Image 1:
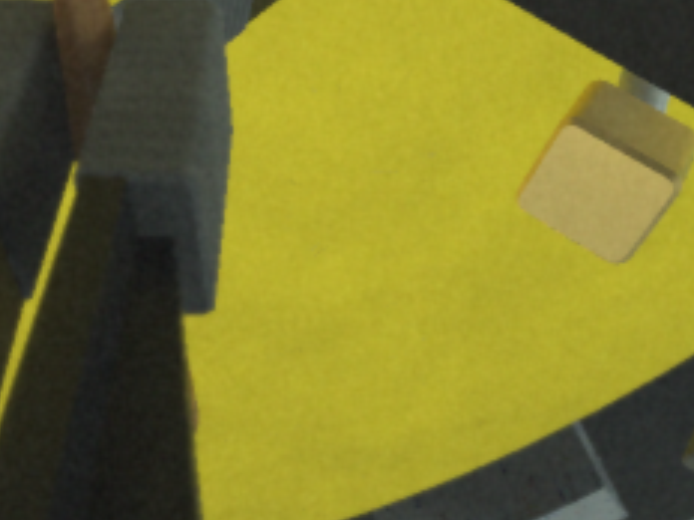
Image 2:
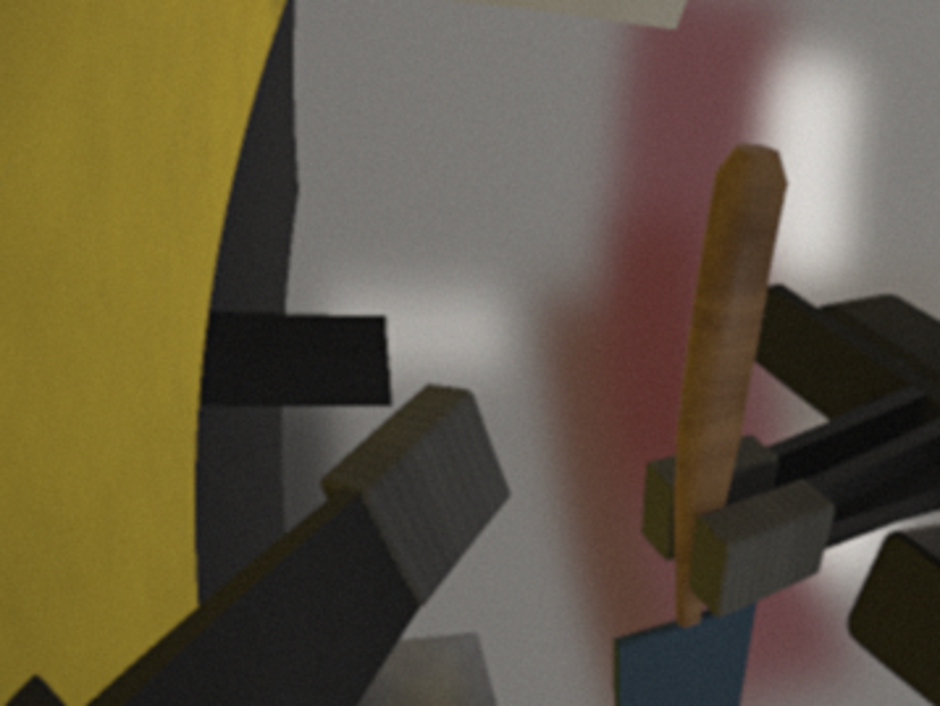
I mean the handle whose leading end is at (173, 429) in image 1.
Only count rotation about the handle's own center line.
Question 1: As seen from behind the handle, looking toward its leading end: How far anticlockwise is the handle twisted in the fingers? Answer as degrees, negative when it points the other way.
5
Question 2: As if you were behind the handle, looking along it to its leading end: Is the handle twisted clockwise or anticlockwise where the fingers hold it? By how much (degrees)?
Anticlockwise, 5 degrees
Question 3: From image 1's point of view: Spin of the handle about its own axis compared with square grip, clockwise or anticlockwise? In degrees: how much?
Anticlockwise, 5 degrees
